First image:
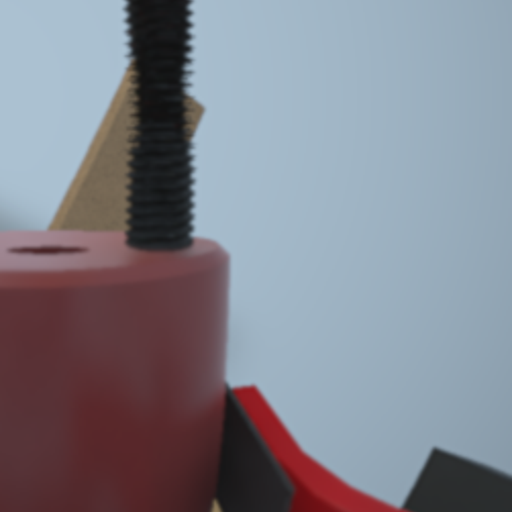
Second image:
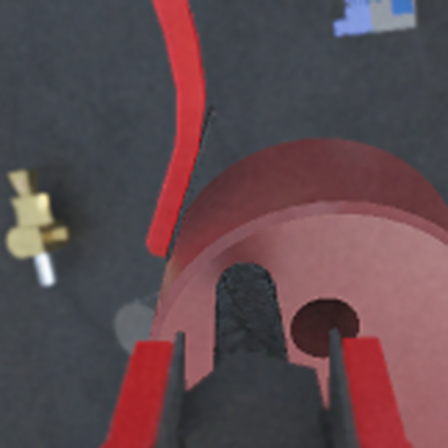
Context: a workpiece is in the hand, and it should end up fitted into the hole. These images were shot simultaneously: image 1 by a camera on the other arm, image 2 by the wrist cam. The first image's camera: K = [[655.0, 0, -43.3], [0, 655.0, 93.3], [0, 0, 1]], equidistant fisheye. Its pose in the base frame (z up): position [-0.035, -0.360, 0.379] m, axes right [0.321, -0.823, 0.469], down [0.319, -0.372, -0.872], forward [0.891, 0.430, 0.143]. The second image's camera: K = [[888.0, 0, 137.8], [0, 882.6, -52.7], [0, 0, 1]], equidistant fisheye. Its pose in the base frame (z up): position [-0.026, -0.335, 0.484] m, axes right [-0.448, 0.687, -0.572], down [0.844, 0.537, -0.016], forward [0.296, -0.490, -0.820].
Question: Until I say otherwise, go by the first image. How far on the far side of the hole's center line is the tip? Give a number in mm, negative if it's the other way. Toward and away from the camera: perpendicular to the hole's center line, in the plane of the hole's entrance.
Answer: -1.5
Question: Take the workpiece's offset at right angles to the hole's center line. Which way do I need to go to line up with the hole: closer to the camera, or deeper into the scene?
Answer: Deeper into the scene.
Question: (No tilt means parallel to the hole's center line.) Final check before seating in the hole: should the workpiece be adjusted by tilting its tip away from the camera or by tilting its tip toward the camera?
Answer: It should be adjusted by tilting its tip 7° toward the camera.
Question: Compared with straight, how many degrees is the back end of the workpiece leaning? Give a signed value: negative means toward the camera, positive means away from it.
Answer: -7°
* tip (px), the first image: [159, 244]
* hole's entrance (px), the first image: [48, 250]
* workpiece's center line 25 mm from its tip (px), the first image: [158, 14]
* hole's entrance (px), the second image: [325, 328]
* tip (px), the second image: [245, 289]
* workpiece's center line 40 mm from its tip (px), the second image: [255, 424]
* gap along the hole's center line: 0.6 mm
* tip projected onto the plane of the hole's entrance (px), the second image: [245, 287]
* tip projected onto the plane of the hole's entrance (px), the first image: [159, 250]
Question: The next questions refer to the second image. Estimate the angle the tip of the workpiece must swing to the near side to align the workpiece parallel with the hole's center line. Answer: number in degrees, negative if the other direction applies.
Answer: +7
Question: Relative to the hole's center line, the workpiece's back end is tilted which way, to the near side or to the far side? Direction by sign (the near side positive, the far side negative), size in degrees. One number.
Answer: +7
